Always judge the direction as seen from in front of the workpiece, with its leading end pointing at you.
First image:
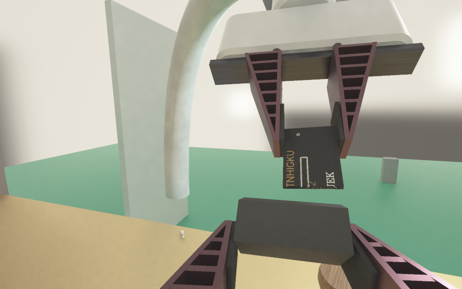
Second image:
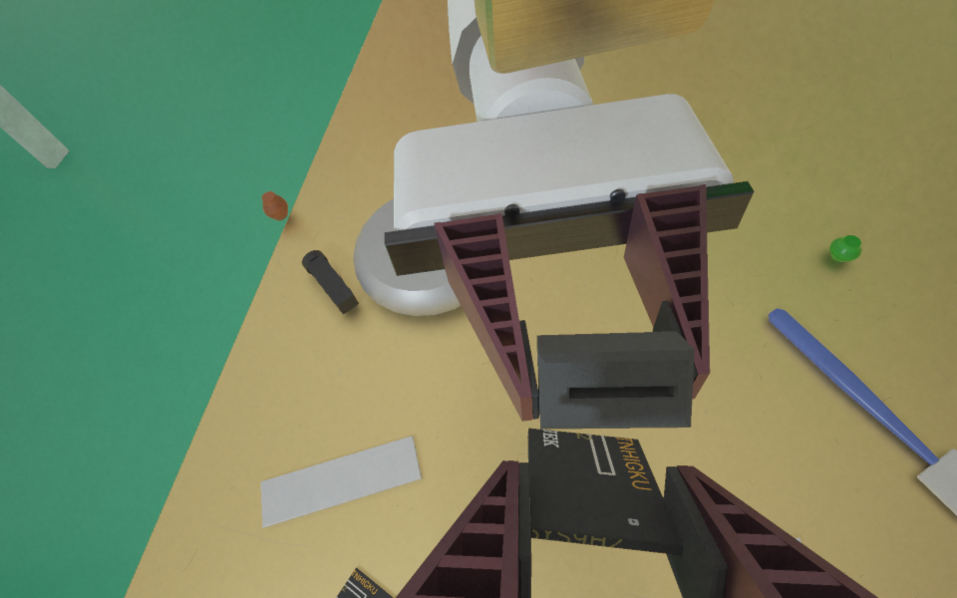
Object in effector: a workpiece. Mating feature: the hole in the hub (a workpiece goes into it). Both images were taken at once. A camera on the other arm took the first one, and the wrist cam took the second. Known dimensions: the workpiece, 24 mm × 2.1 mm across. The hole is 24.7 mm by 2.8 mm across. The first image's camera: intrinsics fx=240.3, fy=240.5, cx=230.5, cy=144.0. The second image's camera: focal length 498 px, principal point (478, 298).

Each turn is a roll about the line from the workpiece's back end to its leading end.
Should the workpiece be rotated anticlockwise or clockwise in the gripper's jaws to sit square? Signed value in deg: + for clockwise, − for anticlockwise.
5

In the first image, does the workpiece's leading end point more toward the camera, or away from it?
Toward
